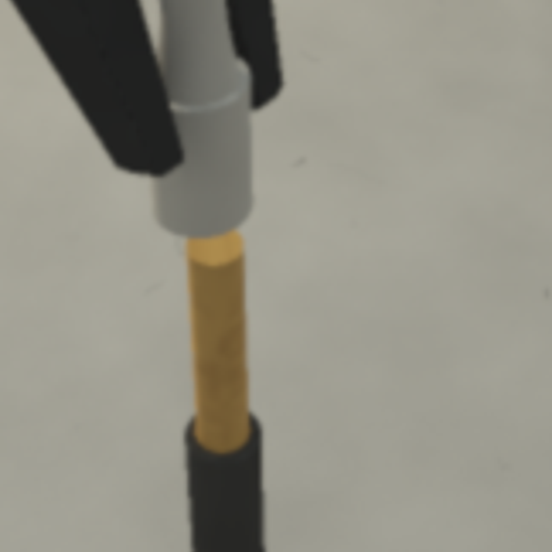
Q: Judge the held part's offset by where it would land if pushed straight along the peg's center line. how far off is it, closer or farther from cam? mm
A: closer, 22.9 mm

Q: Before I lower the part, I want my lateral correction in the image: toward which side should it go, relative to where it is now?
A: The right.
